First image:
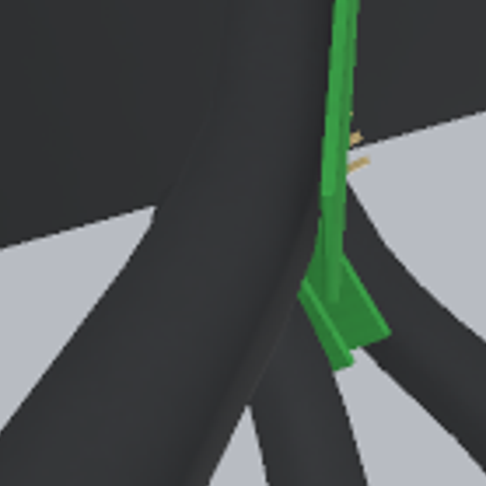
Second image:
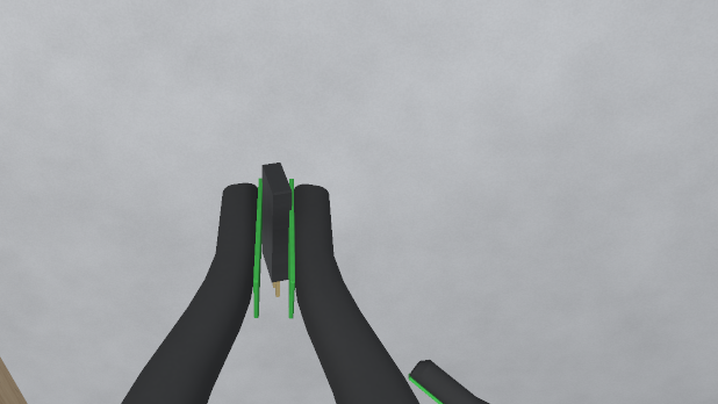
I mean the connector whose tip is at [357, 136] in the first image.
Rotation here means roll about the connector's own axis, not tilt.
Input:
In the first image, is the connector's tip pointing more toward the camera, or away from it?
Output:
Toward
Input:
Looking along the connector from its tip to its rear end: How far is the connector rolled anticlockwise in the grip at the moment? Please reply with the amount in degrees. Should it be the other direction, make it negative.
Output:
-14
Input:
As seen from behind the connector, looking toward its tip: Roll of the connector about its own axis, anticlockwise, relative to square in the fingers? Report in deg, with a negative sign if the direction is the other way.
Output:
14
